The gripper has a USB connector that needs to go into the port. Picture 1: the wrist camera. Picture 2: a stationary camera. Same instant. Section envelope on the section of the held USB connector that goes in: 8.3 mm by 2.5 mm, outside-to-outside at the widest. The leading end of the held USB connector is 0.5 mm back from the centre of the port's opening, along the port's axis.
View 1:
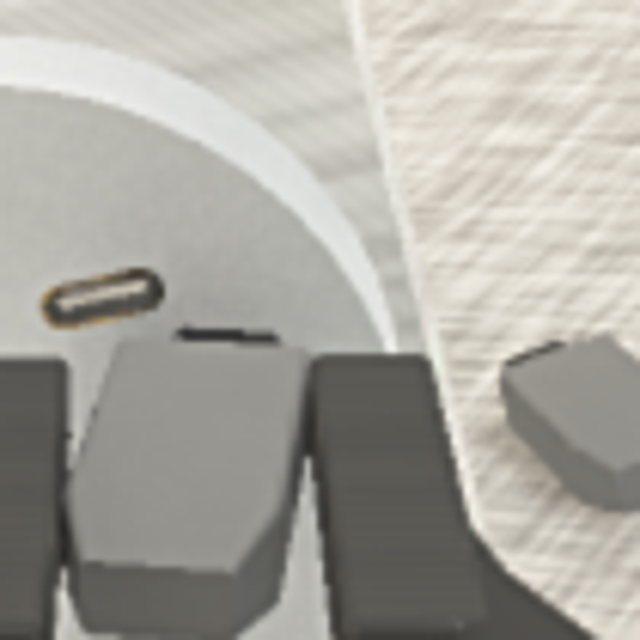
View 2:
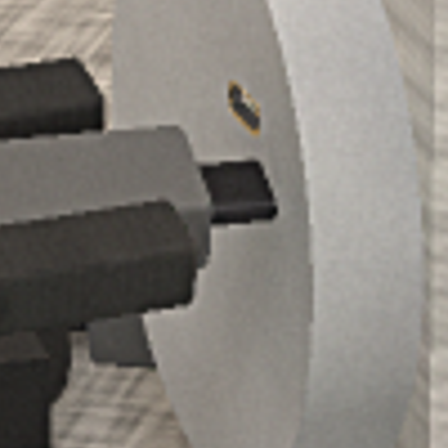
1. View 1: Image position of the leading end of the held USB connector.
(227, 343)

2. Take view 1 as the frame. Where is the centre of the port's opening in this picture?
(101, 299)

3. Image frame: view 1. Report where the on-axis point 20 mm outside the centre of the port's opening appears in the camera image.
(77, 426)

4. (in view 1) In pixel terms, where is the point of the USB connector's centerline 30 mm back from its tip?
(166, 565)

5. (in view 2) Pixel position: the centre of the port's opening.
(244, 108)

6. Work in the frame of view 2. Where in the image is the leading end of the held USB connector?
(267, 189)

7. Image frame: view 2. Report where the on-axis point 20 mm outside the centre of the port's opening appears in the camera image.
(44, 132)

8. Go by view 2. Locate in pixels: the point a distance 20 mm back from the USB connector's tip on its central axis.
(60, 208)

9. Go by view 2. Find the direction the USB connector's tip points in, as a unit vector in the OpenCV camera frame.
[0.97, -0.09, 0.22]

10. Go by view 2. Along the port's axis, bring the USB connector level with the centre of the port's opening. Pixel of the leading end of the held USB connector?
(272, 188)

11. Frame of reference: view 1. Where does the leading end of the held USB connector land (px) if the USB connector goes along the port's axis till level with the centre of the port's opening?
(227, 340)

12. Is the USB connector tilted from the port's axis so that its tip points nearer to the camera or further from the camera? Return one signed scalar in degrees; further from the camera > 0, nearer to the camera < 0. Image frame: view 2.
-5

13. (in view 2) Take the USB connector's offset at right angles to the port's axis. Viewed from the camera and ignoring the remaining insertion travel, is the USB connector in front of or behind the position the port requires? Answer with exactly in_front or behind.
in_front

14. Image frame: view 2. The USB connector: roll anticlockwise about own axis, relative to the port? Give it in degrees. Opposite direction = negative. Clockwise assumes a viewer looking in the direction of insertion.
-15

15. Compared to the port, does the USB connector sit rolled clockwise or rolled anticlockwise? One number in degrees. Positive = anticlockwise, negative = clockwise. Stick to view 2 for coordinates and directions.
-15

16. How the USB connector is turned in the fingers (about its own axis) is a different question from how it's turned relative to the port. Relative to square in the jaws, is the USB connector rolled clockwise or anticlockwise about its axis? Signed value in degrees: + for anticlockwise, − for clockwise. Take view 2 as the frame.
0

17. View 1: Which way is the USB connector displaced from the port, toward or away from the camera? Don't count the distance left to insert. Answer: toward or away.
away

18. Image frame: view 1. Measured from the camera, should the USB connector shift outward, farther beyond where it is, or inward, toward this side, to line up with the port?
Inward
